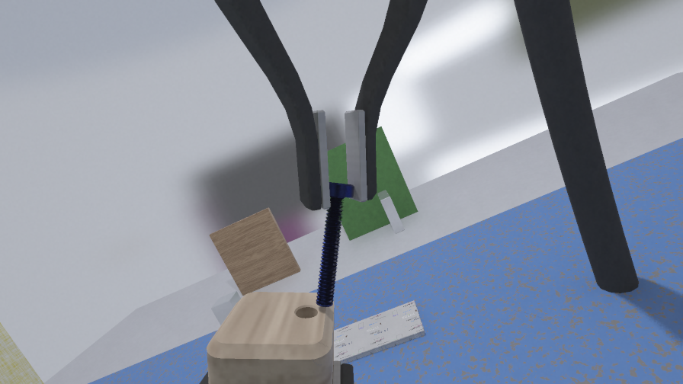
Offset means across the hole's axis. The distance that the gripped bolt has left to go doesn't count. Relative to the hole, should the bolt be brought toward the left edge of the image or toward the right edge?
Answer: It should be brought toward the left edge.
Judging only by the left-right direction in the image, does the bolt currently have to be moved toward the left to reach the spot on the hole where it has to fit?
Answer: Yes
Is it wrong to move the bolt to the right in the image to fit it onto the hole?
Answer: Yes
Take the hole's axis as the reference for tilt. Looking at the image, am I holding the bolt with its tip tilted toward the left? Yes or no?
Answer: Yes
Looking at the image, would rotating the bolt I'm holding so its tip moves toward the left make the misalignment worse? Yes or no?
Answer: Yes
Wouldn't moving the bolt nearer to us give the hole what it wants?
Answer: Yes
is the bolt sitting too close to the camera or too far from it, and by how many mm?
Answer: too far from the camera, 1 mm
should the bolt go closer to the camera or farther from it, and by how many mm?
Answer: closer to the camera, 1 mm
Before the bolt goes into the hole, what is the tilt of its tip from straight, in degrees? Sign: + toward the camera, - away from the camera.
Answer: +6°
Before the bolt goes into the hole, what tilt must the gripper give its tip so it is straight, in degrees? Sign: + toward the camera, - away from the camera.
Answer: -6°
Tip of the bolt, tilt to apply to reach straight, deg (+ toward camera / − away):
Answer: -6°
